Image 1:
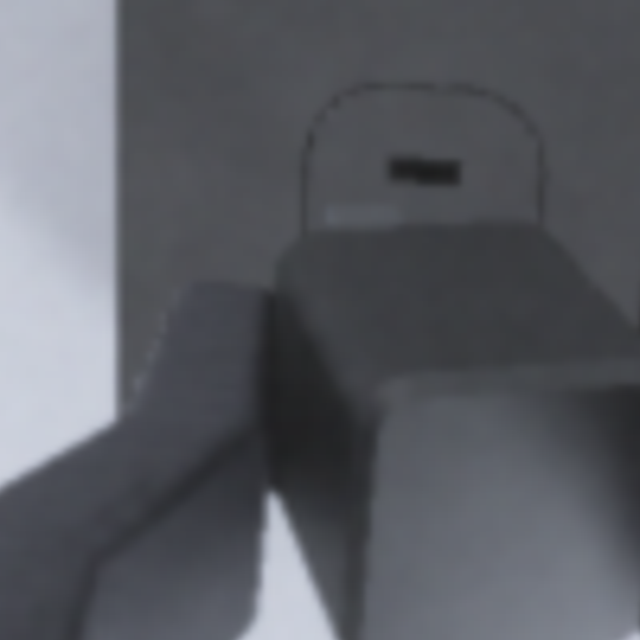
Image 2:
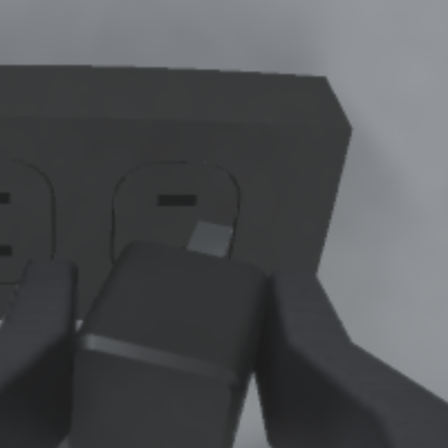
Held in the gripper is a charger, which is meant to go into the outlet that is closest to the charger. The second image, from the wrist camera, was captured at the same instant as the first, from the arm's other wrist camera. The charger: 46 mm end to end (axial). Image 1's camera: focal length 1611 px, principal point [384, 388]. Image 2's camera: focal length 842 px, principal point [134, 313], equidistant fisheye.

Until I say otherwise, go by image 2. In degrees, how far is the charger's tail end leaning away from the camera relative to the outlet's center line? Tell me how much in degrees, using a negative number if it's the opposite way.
-10
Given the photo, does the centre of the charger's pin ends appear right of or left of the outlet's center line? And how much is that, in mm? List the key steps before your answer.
Tip at [211, 256], outlet at [174, 227]
Gap along the axis ≈ 10.3 mm
Pushed straight in, it lands at [205, 222]
Its miss has a component of 31.1 px right
Scale that way ≈ 5.18 px/mm
Offset = 31.1 / 5.18 = 6.0 mm
=> right, 6.0 mm
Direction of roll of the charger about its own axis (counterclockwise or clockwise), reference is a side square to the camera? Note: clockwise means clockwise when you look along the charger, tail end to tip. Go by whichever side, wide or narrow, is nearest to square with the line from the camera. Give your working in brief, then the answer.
Across its tip, its midline runs from [194, 252] to [228, 259]
Square to the camera, that would run from [195, 249] to [227, 262]
So it's rolled about 11° counterclockwise
=> counterclockwise
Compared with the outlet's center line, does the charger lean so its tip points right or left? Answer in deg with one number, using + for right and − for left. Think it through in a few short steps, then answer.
Tip at [211, 256]
30 mm back along its center line: [172, 356]
If it were straight, that would be at [233, 376]
The difference has a component of 57.0 px left
At about 6.39 px/mm, that's 57.0 / 6.39 = 8.9 mm
Its tail end leans asin(8.9 / 30) = 17° that way, so its tip points right
=> 17
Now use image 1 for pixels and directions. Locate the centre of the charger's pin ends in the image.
[353, 273]
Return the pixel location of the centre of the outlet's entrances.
[419, 232]
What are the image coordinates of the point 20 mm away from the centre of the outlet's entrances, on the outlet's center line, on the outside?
[412, 298]
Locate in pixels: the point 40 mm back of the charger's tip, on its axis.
[491, 491]
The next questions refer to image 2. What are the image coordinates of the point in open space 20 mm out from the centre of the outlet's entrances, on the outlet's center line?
[184, 296]
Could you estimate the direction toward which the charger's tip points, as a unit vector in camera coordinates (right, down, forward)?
[0.27, -0.57, 0.77]
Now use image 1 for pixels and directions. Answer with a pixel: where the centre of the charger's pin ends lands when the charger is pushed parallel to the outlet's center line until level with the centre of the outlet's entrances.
[361, 241]
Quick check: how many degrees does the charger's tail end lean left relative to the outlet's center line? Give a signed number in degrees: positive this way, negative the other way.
-19
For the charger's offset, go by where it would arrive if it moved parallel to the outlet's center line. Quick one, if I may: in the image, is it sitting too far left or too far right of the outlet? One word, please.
left
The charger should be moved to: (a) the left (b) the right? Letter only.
b
